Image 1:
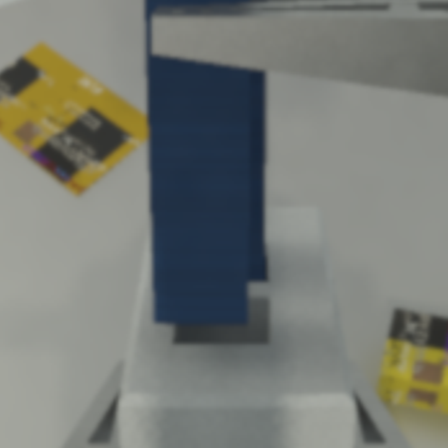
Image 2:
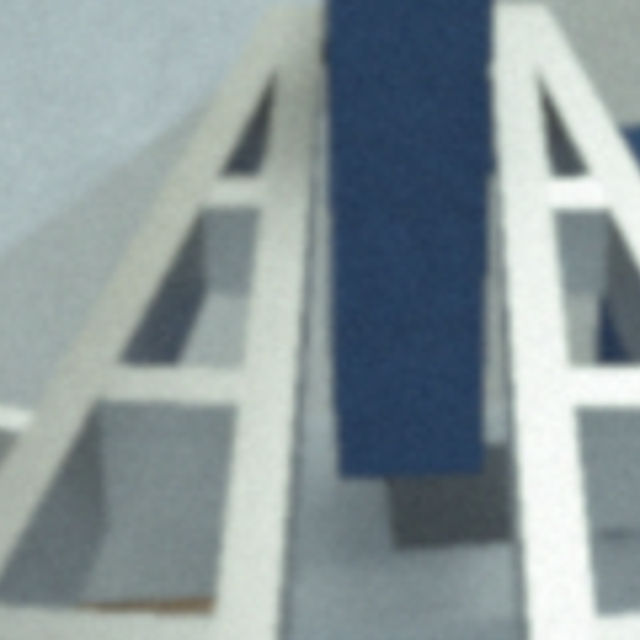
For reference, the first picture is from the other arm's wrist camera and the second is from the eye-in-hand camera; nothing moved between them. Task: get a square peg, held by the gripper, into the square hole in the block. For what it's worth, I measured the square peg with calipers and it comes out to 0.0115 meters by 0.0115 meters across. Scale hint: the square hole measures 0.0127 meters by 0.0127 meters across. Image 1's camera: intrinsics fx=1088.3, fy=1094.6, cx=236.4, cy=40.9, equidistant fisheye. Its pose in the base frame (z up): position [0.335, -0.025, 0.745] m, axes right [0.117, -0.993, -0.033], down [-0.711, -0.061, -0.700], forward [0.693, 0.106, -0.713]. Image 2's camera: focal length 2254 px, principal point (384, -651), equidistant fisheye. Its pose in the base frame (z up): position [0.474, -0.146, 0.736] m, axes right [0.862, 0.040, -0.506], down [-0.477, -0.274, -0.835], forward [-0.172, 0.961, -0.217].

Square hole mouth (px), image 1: (222, 319)
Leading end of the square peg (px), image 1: (202, 303)
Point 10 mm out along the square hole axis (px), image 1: (222, 252)
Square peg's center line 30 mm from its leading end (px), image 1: (199, 76)
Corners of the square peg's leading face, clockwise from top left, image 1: (163, 283), (244, 284), (244, 324), (157, 324)
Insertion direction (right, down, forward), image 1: [0.00, 0.96, 0.26]
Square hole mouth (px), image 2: (463, 494)
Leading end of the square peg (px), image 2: (404, 434)
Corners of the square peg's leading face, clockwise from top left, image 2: (335, 396), (463, 390), (477, 473), (343, 480)
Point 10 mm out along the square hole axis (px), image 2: (465, 406)
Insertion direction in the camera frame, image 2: [0.00, 0.97, 0.24]
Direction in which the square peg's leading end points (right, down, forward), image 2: [0.00, 0.97, 0.24]
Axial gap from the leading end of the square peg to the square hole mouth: 5.0 mm
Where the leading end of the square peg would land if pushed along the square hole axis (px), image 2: (404, 478)
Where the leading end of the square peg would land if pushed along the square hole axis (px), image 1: (203, 337)
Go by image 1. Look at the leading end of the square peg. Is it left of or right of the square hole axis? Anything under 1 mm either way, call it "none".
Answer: Left
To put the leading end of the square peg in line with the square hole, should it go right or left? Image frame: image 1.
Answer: Right
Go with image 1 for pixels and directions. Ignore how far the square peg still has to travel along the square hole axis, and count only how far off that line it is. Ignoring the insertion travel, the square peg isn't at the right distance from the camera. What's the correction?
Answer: Move it farther from the camera.
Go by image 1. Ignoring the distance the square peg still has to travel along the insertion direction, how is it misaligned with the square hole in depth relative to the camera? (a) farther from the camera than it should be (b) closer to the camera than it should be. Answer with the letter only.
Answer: b
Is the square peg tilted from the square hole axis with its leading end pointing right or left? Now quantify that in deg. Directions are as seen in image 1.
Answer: 0 degrees
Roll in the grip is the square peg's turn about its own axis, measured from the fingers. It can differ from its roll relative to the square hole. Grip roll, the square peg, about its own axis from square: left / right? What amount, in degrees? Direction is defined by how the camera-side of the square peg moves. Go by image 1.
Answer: Right, 5 degrees
